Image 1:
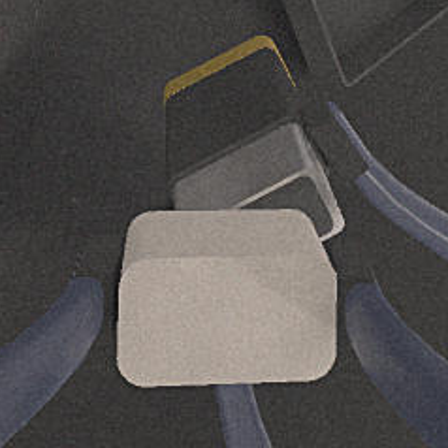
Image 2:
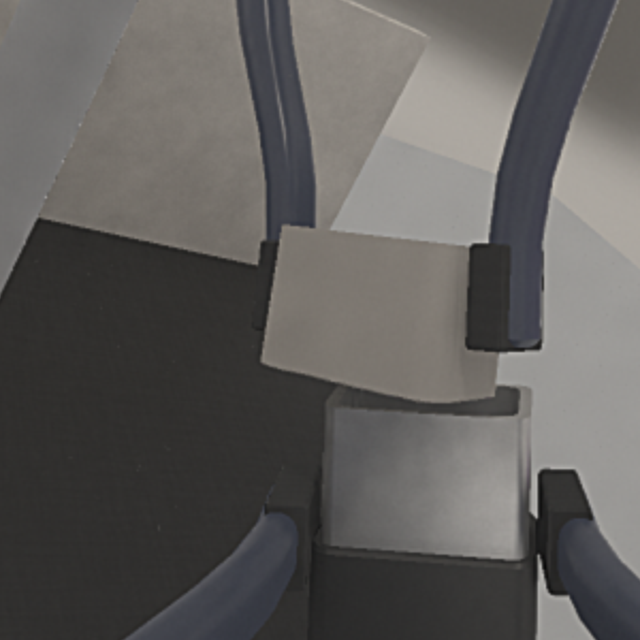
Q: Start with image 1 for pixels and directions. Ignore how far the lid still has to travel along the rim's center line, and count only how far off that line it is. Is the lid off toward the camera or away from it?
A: away
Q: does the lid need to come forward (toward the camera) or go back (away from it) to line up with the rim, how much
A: forward, 3.5 mm
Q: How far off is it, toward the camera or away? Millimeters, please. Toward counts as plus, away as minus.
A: -3.5 mm
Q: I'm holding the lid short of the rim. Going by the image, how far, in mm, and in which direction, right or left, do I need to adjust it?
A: 9.8 mm, right
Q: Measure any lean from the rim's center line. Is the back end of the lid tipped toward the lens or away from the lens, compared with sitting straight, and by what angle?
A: Toward the lens, 11.0°
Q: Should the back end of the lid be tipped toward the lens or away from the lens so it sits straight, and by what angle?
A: Away from the lens, 11.0°
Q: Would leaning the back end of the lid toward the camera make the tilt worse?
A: Yes
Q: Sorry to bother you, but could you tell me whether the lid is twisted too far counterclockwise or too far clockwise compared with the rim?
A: Clockwise
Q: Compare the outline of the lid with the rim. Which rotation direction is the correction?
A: Counterclockwise
